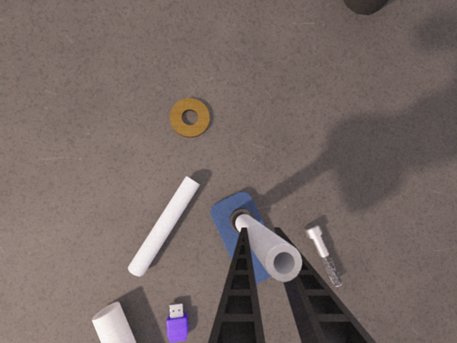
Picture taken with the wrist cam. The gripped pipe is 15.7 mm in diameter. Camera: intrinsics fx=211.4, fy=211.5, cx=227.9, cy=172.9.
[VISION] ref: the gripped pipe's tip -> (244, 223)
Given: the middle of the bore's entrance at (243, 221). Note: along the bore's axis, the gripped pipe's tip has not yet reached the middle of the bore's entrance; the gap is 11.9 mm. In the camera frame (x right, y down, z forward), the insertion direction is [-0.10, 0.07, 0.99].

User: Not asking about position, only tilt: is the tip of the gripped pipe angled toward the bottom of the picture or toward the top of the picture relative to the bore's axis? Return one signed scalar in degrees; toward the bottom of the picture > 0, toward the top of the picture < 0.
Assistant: 0.0
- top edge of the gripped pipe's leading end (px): (244, 214)
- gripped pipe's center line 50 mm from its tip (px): (257, 235)
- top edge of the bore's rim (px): (243, 212)
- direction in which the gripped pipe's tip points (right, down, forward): [-0.09, 0.07, 0.99]
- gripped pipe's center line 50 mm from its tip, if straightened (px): (257, 235)
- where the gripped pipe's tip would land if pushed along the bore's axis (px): (242, 221)
